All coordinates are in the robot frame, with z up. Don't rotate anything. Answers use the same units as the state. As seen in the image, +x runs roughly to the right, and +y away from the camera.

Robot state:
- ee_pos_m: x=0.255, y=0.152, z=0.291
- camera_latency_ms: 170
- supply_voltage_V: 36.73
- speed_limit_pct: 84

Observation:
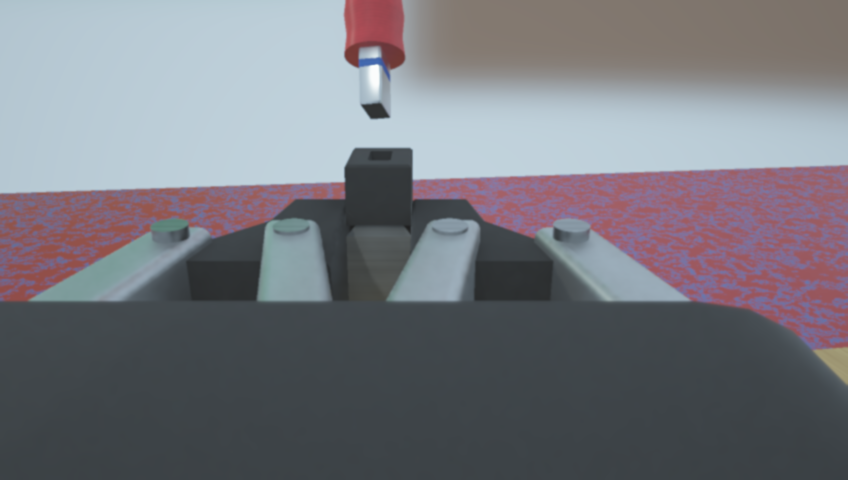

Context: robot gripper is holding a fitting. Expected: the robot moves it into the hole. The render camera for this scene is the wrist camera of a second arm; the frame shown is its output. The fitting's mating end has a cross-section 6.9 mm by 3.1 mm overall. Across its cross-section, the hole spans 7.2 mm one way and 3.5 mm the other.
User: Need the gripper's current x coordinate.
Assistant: 0.255 m
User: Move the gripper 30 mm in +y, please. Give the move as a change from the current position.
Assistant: x=0.000, y=0.030, z=0.000
